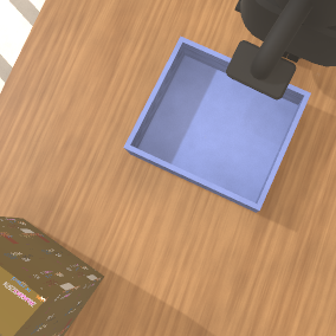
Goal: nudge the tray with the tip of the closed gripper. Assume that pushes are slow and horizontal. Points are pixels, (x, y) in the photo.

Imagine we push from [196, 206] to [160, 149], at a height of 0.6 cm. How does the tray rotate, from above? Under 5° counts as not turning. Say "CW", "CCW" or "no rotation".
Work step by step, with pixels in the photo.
In the photo, it goes mostly up.
The center of mass is at [218, 126].
The push's line passes left of the center of mass.
Pushing up, left of the center of mass, turns it clockwise.
Answer: CW
